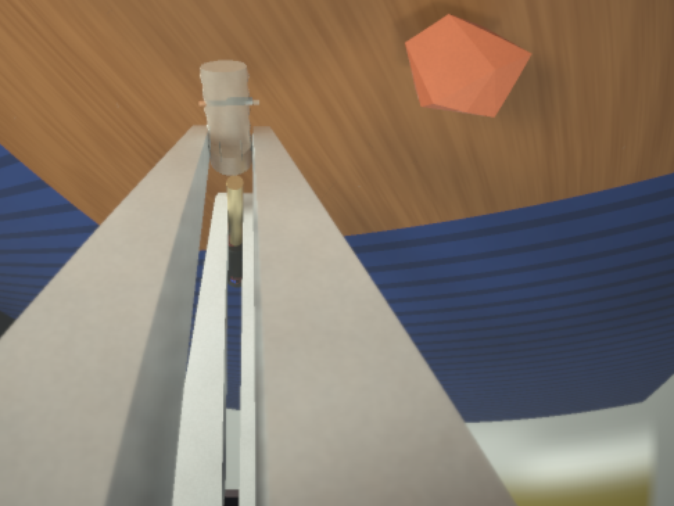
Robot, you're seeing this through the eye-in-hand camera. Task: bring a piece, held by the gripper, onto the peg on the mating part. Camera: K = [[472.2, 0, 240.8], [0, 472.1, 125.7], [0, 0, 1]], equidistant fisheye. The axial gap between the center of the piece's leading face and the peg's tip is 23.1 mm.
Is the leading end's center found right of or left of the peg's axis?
left

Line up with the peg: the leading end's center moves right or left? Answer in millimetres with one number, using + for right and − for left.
0.7

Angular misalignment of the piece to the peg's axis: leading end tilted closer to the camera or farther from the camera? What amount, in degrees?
3° closer

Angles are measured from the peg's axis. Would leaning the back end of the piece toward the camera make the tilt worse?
No

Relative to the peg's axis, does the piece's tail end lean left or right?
left

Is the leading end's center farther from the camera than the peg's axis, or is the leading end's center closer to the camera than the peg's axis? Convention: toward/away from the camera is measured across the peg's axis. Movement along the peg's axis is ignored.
closer

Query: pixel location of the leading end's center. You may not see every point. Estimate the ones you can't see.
(231, 158)

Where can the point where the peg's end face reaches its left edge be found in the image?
(226, 182)

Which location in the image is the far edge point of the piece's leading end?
(231, 142)

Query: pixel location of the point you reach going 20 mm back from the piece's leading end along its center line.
(227, 108)

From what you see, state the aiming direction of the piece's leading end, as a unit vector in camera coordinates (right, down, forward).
[0.04, 0.65, 0.76]

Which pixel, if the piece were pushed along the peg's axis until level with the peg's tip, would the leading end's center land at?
(233, 199)

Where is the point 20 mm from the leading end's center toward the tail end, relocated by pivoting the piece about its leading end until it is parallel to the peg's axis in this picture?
(230, 111)

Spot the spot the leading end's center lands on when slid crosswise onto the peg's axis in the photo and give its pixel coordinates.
(233, 139)
